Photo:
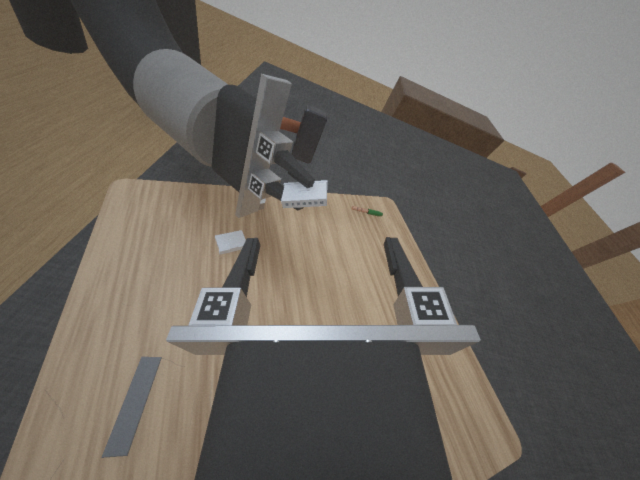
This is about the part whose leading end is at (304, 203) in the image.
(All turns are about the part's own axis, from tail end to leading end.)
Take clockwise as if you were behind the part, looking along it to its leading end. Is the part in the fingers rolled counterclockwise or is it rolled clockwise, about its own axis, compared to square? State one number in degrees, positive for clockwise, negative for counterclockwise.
26.4
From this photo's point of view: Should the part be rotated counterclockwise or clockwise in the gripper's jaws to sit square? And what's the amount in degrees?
26.4° clockwise
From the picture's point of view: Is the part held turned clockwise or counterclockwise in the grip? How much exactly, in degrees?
26.4° counterclockwise
